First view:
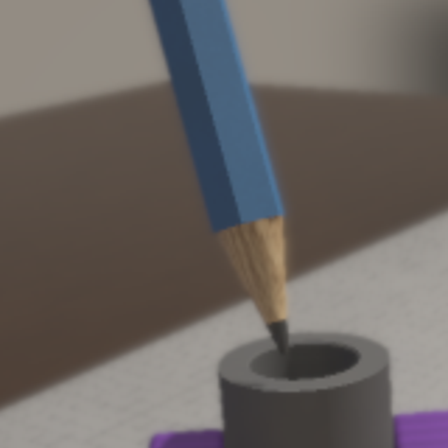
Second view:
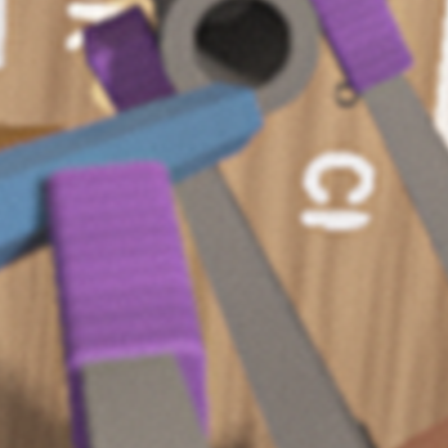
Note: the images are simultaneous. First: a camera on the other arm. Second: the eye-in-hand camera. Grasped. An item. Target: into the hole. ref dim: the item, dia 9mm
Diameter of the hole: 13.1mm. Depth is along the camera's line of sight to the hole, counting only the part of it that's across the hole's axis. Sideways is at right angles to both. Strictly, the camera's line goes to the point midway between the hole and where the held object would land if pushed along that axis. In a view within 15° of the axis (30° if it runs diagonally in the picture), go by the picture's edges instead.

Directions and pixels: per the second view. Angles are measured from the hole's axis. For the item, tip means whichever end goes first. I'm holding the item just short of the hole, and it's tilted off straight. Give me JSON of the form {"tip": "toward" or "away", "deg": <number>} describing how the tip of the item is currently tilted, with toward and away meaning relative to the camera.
{"tip": "away", "deg": 16}
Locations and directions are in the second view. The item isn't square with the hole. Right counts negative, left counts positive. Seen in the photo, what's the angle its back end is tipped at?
13°
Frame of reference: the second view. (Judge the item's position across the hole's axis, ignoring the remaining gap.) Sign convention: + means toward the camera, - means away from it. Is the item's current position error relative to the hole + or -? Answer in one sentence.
The error is -.
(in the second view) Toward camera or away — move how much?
8 mm toward the camera.
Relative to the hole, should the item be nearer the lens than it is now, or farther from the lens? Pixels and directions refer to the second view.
Nearer
